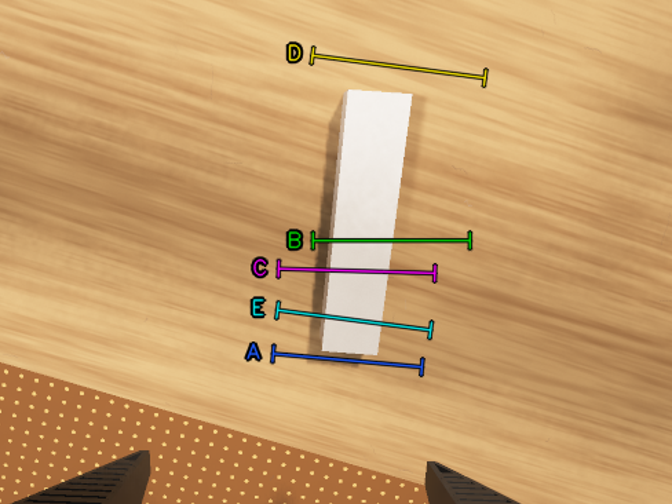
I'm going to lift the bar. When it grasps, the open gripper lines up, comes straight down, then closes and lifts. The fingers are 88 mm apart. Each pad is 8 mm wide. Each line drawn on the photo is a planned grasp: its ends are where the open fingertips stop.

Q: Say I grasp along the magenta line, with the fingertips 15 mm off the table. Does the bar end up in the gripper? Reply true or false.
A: true
